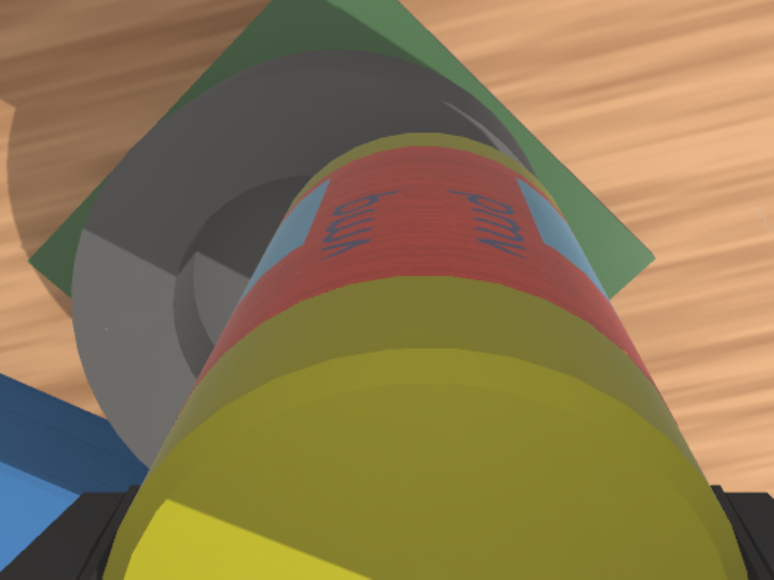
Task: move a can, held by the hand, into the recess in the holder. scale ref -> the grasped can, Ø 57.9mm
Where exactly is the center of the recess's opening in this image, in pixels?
(318, 314)
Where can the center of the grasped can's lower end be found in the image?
(424, 278)
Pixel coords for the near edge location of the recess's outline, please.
(338, 177)
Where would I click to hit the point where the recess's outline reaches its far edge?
(299, 442)
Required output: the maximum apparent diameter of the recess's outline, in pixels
290
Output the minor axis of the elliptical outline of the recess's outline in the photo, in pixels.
266
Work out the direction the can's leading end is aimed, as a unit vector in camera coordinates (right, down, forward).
[0.00, -0.22, 0.98]
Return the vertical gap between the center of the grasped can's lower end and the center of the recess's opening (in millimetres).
10.7
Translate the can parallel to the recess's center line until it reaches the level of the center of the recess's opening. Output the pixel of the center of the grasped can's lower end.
(424, 257)
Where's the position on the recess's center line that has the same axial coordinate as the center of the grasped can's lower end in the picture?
(311, 338)
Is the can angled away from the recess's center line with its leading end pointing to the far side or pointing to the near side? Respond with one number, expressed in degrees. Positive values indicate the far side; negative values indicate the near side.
0
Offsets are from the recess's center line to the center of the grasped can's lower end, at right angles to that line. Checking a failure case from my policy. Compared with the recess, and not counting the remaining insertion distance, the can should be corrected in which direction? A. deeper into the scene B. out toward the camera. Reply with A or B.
A
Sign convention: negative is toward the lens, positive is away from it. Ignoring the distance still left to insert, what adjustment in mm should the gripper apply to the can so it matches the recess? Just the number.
16.0
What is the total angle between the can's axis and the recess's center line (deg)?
0
